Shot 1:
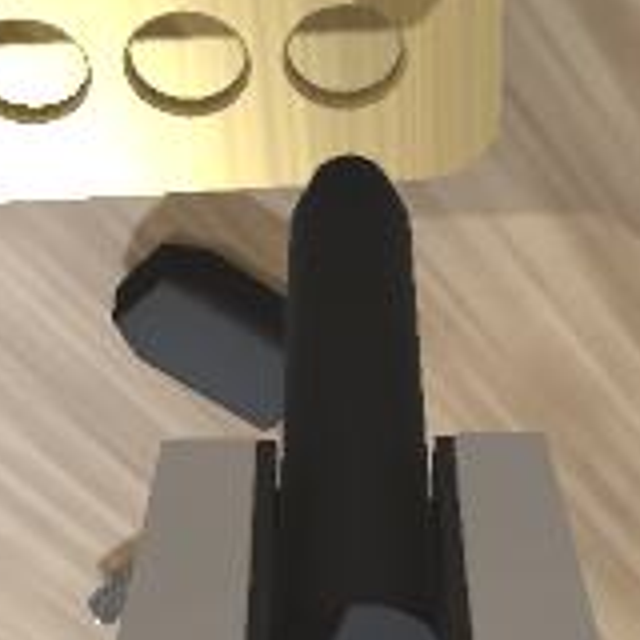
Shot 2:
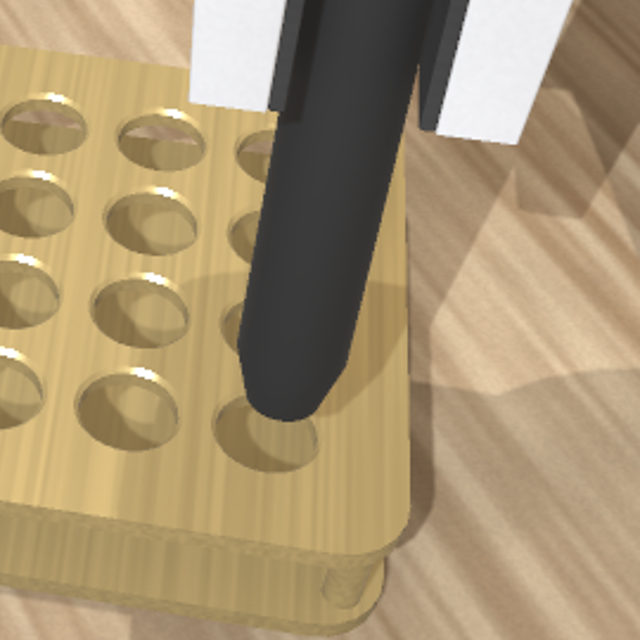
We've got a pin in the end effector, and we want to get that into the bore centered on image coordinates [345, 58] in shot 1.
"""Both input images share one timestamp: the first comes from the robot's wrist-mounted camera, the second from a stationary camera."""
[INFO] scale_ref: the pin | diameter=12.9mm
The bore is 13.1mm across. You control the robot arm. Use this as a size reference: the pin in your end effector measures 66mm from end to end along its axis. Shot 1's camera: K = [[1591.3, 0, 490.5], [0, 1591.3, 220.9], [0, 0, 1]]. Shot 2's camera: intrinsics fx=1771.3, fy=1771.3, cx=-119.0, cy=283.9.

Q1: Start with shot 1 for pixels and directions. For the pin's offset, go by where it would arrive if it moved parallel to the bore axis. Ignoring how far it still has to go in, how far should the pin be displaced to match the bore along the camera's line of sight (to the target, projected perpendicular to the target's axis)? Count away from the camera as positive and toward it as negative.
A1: -7.2 mm

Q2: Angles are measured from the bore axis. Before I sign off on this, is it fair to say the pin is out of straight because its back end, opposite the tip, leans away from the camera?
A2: No
